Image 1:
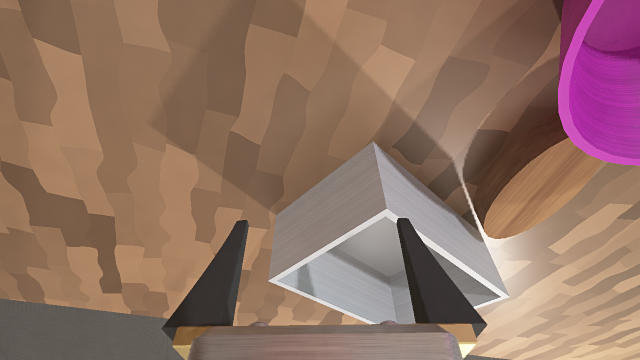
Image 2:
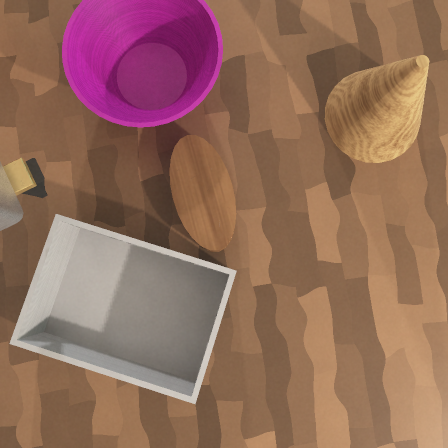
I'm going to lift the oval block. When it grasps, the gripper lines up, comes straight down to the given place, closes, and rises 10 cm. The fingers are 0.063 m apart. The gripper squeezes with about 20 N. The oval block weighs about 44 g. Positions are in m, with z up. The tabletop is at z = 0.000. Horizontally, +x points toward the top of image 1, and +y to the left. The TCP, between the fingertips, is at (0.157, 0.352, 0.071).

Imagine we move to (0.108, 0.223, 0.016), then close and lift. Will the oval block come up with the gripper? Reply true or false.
true

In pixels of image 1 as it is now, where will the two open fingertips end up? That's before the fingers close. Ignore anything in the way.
(469, 203) and (566, 201)

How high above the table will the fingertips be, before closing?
0.016 m

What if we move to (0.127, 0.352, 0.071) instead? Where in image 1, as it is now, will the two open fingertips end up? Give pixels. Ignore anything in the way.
(257, 261) and (386, 259)

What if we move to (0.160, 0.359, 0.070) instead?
(229, 217) and (379, 215)
